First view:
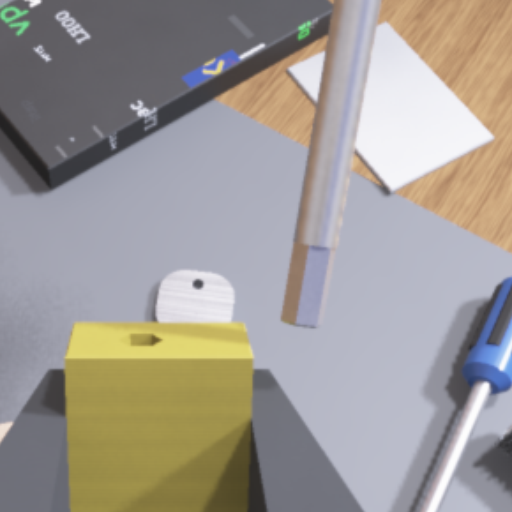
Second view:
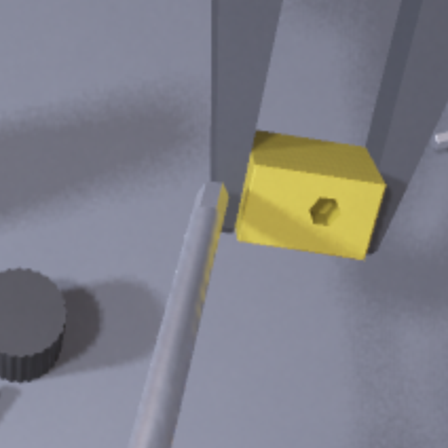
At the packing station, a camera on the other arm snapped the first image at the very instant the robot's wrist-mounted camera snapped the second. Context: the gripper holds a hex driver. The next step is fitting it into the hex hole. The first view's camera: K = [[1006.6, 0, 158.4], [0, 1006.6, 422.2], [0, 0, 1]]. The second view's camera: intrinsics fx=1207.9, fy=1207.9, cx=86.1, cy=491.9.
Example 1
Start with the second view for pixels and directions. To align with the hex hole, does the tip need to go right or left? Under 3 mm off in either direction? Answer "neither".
right
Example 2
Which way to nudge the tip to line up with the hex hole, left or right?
right
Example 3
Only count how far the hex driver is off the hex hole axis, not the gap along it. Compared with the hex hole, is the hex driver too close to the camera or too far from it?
Too close
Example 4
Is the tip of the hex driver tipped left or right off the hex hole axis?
right
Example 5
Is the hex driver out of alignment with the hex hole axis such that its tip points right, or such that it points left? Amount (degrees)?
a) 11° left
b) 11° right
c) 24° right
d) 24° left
b
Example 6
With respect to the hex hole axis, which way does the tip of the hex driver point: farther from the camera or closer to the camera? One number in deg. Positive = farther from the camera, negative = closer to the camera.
-4
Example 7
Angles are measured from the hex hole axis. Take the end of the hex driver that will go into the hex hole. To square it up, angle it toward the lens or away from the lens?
Away from the lens
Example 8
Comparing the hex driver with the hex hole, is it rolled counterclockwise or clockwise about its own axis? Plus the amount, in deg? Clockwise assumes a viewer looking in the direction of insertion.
6° counterclockwise
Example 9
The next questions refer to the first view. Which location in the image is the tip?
(301, 324)
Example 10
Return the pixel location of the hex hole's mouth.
(140, 340)
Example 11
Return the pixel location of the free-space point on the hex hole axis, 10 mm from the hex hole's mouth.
(140, 262)
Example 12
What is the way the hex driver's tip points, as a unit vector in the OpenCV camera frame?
[-0.14, 0.96, 0.24]
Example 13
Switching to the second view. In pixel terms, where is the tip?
(213, 193)
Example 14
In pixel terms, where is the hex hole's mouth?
(324, 211)
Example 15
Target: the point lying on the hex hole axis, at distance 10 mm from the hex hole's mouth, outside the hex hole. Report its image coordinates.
(332, 232)
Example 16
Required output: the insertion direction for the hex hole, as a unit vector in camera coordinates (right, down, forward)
[0.03, -0.54, 0.84]
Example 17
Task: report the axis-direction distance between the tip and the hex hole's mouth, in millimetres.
2.3
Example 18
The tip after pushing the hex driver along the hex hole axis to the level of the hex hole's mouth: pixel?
(212, 189)
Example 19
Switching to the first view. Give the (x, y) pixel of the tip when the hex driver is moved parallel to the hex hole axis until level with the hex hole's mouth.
(300, 342)
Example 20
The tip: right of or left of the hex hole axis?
right
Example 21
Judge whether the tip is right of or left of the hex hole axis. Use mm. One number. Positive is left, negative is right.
-20.2
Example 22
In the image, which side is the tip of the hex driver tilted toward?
Left
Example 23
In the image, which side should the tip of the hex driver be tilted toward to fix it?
Right
